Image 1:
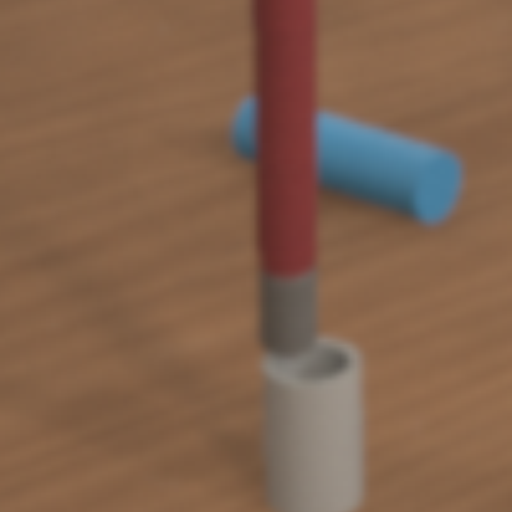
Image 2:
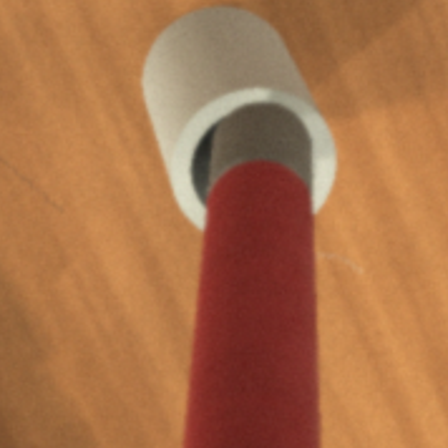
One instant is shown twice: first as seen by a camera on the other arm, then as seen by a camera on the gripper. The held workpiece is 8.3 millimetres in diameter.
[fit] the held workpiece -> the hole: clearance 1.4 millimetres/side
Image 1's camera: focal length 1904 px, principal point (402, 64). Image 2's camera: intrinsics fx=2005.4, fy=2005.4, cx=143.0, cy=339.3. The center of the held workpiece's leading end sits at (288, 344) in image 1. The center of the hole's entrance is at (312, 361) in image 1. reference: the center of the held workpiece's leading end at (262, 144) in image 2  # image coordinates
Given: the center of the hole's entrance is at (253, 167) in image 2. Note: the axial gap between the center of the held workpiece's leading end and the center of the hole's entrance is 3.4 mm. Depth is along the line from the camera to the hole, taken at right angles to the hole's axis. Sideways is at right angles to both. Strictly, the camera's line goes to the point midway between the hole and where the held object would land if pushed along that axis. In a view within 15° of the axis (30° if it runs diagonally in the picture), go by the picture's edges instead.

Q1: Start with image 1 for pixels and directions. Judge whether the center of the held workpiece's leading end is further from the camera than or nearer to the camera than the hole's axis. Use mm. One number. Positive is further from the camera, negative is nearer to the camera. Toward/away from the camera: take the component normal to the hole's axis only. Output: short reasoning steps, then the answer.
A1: Image 1: leading end at (288, 344), hole at (312, 361)
Image 2: leading end at (262, 144), hole at (253, 167)
Let g be the gap along the axis, d the offset away from image 1's camera, and s the offset to the right in image 1
s ≈ -3.4 mm
In image 1 it looks 2.6 mm out along the axis: 0.87 g + 0.49 d = 2.6
In image 2 it looks 1.4 mm across the axis (right is positive): 0.81 d - 0.59 s = 1.4
Solving: g = 3.4 mm, d = -0.7 mm
Final answer: -0.7
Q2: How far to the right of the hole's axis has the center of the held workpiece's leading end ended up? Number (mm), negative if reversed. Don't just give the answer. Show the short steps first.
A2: Leading end at (288, 344), hole at (312, 361)
Gap along the axis ≈ 3.4 mm
Pushed straight in, it lands at (288, 365)
Its miss has a component of 23.4 px to the left
Scale that way ≈ 6.92 px/mm
Offset = 23.4 / 6.92 = 3.4 mm
Final answer: -3.4
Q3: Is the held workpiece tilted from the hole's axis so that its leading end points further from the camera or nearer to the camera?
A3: Further
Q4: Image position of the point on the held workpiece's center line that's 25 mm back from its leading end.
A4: (286, 201)
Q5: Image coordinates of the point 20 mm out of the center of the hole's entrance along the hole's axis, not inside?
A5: (309, 236)
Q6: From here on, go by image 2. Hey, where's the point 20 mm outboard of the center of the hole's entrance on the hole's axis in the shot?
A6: (294, 266)
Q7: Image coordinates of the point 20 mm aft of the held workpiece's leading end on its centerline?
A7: (259, 235)
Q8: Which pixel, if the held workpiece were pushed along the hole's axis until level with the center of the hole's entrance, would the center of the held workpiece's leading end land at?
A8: (255, 130)
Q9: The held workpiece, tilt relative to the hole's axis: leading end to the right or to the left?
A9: Right
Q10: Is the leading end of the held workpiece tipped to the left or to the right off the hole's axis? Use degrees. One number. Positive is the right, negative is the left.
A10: 8
